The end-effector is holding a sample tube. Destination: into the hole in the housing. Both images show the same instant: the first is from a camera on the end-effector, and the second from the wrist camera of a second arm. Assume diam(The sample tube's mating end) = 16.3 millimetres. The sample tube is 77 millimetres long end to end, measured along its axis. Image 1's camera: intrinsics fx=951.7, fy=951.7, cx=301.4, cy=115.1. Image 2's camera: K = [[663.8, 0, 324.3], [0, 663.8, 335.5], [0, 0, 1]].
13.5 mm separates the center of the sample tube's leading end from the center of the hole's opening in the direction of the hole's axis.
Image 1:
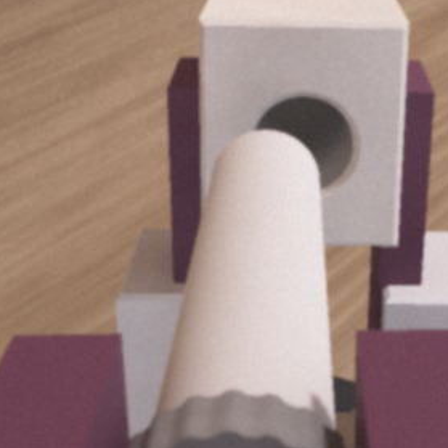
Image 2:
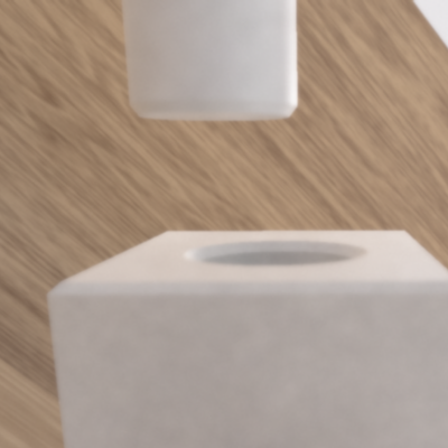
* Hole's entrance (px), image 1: (302, 147)
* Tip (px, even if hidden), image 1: (265, 178)
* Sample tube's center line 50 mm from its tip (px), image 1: (250, 353)
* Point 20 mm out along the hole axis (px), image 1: (303, 191)
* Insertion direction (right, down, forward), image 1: [-0.01, -0.29, 0.96]
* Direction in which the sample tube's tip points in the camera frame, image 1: [-0.01, -0.29, 0.96]
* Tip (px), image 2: (215, 116)
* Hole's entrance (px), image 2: (277, 251)
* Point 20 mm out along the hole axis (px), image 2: (272, 47)
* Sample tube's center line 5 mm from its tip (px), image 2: (213, 62)
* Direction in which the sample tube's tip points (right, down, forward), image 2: [0.00, 0.97, 0.26]
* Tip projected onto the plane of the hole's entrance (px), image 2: (221, 252)
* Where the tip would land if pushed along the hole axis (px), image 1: (268, 149)
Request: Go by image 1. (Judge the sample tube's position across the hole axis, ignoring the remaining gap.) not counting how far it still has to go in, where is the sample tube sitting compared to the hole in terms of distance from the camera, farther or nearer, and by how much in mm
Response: farther, 1 mm
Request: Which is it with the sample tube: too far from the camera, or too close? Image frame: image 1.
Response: Too far from the camera, 1 mm.
